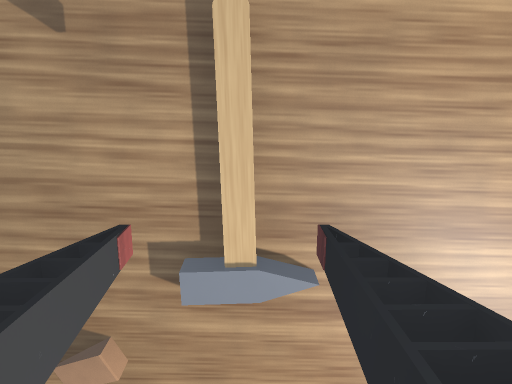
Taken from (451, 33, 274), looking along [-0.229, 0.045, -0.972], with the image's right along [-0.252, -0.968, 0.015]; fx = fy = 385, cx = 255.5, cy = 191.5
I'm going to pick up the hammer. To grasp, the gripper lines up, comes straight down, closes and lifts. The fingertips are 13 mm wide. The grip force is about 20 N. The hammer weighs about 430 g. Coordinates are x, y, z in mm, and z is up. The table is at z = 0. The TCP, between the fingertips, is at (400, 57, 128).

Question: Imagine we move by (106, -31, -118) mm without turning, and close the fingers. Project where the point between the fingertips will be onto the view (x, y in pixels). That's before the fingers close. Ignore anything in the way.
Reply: (238, 9)

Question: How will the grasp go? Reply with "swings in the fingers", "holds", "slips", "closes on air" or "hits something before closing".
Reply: swings in the fingers
